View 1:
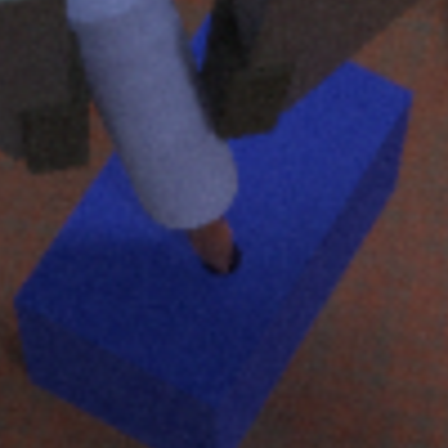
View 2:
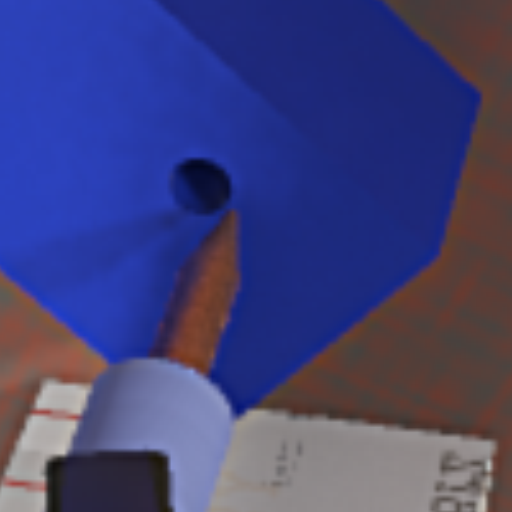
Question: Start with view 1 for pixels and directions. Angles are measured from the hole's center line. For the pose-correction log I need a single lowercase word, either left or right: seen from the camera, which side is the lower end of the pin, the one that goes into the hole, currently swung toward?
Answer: right

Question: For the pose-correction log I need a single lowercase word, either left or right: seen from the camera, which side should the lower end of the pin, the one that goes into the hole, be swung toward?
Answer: left

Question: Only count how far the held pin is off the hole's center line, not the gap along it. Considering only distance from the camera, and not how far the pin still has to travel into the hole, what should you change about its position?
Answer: Move it farther from the camera

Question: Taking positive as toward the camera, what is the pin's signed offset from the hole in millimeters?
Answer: +3.2 mm

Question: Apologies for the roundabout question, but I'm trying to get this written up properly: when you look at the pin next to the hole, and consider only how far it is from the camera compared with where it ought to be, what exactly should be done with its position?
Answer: Move it farther from the camera
